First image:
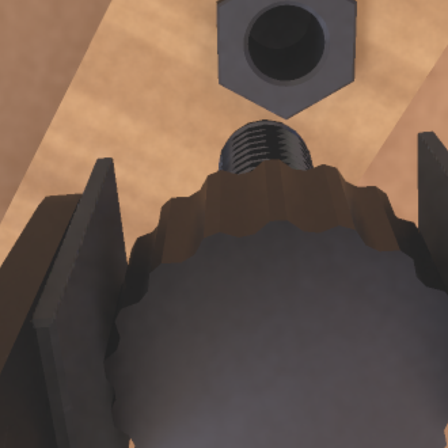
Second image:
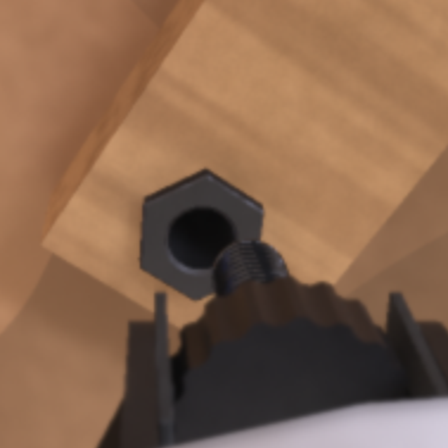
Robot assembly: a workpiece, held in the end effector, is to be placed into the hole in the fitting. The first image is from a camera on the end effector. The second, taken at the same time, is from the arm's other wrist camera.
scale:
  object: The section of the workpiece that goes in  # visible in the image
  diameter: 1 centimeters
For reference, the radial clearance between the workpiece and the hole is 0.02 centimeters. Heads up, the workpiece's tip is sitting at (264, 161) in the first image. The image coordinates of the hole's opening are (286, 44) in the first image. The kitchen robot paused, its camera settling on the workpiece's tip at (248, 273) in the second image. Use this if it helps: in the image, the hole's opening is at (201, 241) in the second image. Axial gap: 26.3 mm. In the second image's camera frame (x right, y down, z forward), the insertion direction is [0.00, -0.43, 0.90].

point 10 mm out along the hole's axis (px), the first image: (292, 62)
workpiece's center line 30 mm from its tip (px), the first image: (279, 312)
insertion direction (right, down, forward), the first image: [0.00, -0.35, 0.94]
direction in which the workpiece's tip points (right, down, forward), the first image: [0.00, -0.39, 0.92]
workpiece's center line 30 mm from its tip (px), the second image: (280, 385)
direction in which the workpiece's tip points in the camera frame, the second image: [-0.01, -0.40, 0.92]
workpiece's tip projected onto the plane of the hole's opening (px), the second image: (232, 200)
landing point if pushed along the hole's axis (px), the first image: (256, 95)
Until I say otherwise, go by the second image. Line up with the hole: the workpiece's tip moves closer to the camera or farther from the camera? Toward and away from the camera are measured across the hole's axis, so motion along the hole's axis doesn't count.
farther
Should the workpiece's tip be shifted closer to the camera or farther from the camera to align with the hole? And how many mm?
farther, 6 mm
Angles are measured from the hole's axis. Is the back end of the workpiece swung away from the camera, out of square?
No
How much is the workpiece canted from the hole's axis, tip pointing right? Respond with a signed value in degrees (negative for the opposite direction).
-1
